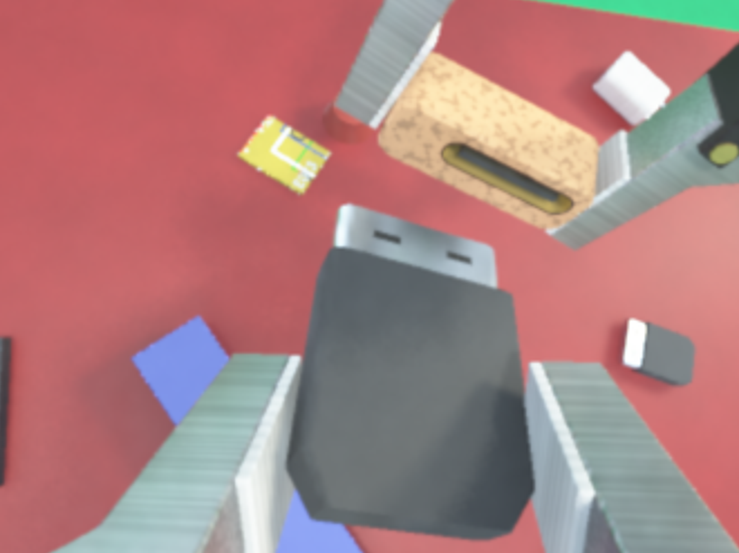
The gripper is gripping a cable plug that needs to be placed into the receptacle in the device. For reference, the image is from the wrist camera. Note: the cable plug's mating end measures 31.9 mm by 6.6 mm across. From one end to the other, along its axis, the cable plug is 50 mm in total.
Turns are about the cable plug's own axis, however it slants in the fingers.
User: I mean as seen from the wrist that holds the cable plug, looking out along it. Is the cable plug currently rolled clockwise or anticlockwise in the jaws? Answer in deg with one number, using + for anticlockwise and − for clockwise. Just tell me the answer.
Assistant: -23
